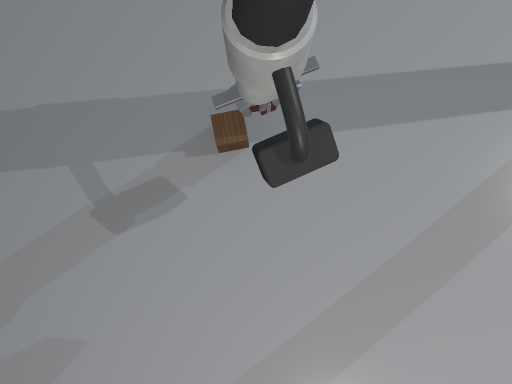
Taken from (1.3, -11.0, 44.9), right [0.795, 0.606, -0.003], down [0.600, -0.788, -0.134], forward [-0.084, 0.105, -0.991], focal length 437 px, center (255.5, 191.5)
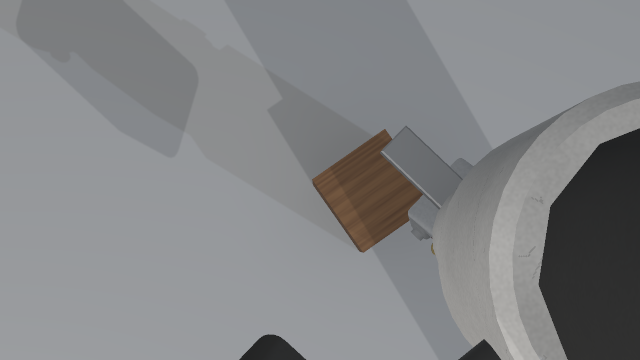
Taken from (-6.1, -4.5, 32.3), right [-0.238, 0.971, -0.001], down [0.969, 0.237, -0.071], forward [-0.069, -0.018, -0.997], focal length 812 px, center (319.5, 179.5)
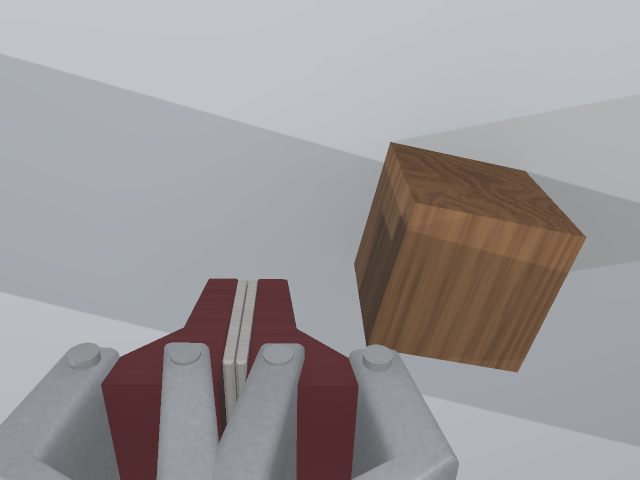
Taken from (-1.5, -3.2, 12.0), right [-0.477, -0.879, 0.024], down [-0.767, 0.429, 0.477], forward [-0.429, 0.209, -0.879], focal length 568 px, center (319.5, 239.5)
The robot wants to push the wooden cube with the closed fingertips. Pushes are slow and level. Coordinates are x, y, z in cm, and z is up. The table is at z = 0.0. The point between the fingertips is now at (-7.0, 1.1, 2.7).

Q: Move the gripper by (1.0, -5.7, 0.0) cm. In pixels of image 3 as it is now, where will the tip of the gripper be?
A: (499, 152)

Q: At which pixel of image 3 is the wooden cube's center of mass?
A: (451, 252)

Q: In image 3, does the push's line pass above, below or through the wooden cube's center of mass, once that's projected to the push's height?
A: Above it

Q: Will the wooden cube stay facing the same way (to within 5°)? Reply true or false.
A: false

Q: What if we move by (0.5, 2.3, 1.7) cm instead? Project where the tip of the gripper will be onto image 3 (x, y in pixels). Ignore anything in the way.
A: (117, 410)
